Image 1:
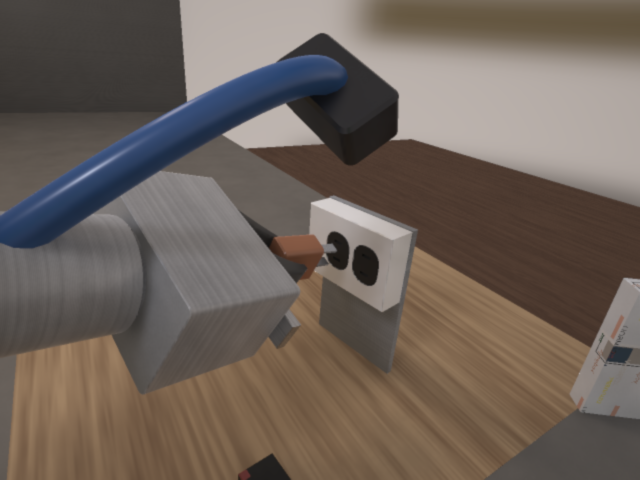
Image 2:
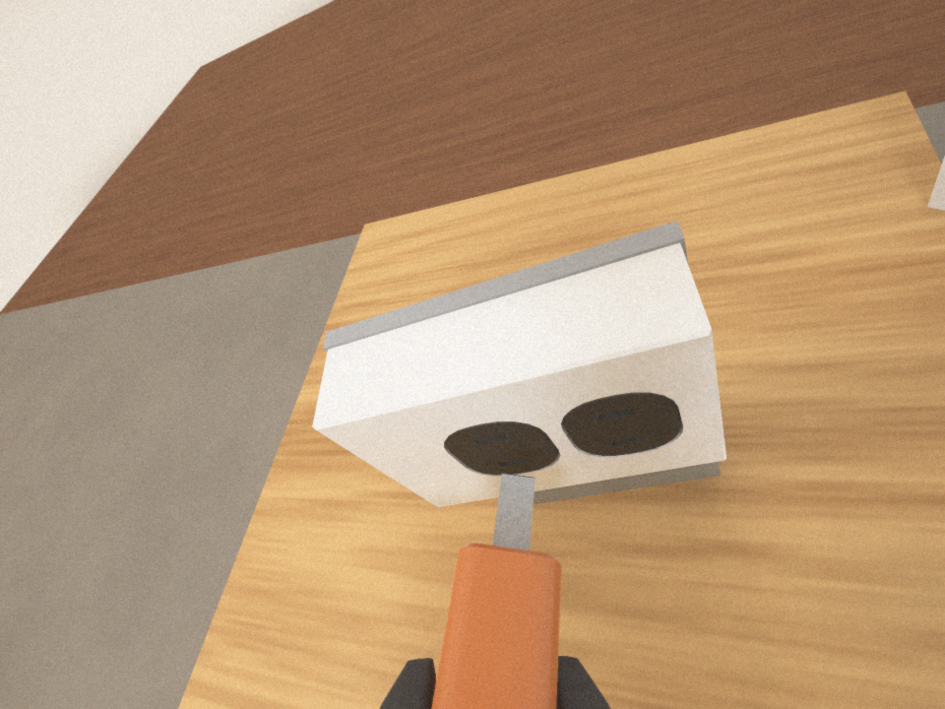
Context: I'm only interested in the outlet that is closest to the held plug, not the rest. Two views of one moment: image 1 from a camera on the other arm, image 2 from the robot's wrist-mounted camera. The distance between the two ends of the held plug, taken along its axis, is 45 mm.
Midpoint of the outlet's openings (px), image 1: (337, 250)
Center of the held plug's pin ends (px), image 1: (330, 254)
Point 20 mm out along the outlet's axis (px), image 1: (315, 259)
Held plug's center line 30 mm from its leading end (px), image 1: (293, 258)
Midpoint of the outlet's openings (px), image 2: (503, 451)
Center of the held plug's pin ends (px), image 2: (517, 491)
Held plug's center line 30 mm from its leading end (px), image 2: (498, 667)
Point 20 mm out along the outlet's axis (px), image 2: (507, 550)
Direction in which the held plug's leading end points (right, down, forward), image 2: [0.15, -0.74, 0.66]
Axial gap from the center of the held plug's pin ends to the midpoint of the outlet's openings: 9.6 mm
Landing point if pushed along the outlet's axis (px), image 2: (514, 446)
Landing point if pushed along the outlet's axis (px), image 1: (340, 250)

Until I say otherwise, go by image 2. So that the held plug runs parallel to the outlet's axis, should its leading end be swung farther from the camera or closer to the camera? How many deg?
Closer, 6°

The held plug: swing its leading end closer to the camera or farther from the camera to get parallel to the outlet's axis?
Closer

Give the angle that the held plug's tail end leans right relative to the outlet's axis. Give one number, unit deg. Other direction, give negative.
-9

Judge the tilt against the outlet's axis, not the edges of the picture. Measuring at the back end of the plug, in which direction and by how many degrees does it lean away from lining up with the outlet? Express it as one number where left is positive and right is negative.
+9°

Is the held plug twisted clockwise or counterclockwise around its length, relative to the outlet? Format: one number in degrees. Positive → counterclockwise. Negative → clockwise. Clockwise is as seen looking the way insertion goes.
-23

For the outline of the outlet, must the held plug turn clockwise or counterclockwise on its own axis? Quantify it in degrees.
Counterclockwise, 23°

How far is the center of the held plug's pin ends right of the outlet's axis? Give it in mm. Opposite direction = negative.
+2.4

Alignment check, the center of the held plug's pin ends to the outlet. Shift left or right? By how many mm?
Left, 2.4 mm

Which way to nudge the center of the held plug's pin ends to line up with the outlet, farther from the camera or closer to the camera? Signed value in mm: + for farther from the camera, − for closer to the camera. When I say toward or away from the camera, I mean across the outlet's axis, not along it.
+2.4

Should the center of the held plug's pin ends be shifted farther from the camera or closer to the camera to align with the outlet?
Farther
